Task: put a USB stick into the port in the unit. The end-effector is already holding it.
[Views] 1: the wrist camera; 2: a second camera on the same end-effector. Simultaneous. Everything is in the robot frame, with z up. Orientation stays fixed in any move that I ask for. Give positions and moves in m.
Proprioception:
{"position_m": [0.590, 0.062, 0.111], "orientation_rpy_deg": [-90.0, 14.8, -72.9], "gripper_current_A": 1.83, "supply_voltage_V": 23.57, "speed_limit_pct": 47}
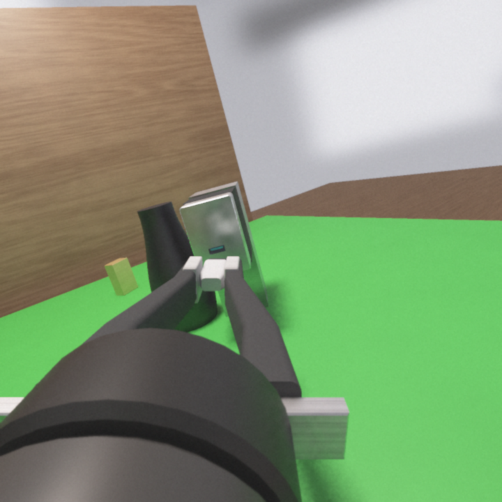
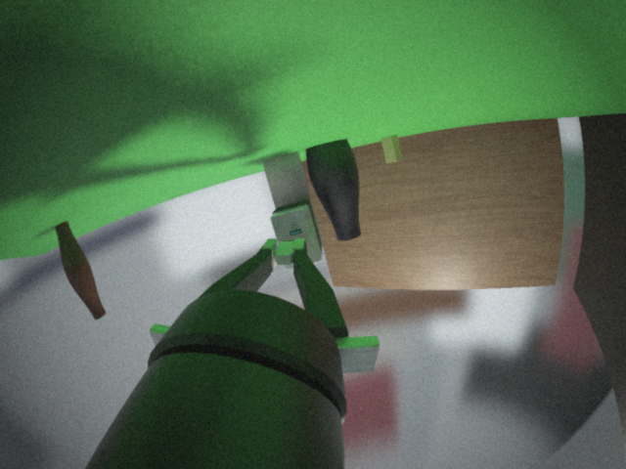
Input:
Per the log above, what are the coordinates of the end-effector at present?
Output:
[0.590, 0.062, 0.111]
